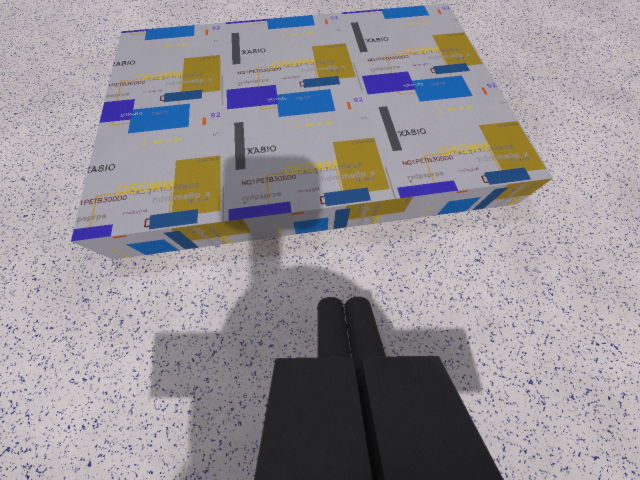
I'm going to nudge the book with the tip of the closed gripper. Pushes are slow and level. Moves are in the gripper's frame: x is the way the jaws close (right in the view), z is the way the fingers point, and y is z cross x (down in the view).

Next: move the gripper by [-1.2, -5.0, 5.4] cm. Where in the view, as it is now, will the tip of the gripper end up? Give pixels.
[313, 158]

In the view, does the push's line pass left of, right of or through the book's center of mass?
Through it

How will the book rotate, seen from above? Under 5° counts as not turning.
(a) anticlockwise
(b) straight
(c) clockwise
b
